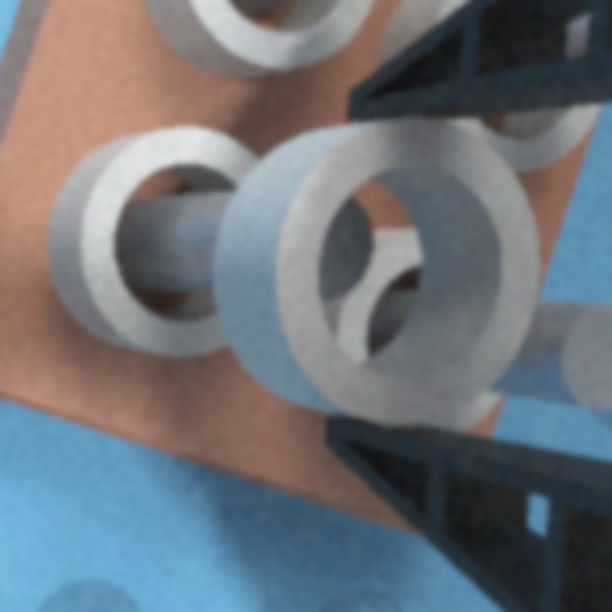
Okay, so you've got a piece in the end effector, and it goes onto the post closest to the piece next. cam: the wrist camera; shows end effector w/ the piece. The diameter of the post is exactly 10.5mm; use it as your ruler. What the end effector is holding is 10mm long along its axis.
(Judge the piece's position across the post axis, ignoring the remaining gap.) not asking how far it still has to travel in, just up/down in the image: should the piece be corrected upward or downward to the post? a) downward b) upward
b

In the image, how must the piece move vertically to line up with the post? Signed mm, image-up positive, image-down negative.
+2.3 mm
